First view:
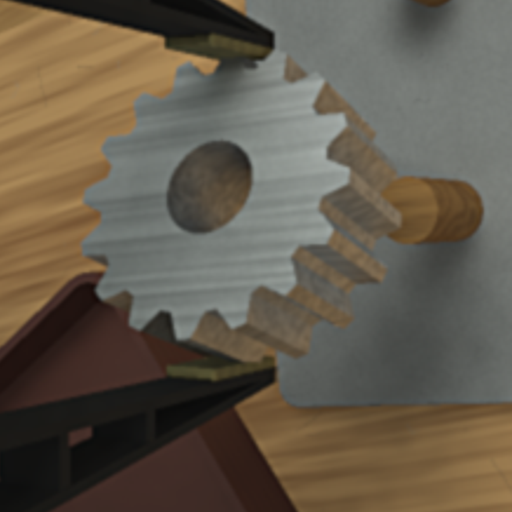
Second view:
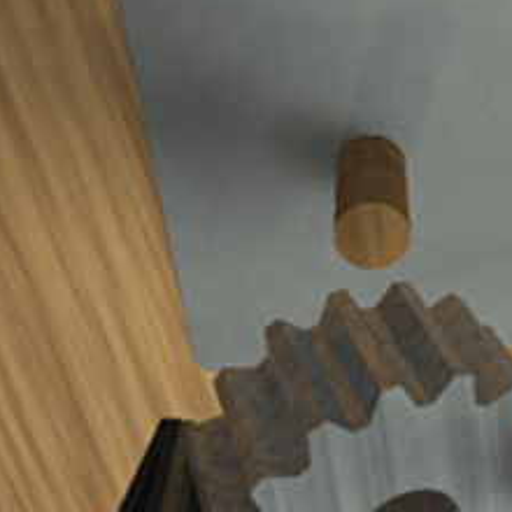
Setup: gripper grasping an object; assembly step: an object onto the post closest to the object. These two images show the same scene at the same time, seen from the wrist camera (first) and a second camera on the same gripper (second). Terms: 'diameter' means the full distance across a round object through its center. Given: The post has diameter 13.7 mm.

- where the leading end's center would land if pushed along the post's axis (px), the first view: (400, 225)
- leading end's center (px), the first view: (271, 228)
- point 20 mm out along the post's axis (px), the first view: (358, 210)
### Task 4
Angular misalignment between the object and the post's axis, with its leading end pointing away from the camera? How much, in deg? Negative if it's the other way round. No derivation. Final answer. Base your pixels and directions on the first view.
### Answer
1
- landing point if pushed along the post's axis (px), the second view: (354, 229)
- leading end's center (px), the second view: (351, 430)
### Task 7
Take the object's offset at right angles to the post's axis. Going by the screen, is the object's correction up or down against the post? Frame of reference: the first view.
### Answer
The correction is up on the screen.
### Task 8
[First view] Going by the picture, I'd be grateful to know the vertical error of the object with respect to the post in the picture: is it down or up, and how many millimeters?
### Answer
Down, 3.0 mm
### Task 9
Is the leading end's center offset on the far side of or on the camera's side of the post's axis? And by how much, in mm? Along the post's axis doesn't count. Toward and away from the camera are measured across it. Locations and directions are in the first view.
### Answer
1.5 mm to the far side
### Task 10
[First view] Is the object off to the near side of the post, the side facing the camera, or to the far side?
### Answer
far
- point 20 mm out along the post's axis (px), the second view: (373, 311)
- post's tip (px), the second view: (372, 236)
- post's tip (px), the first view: (406, 210)
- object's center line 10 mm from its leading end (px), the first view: (237, 205)
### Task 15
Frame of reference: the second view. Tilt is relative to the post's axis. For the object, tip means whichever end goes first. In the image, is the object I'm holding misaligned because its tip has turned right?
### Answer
No
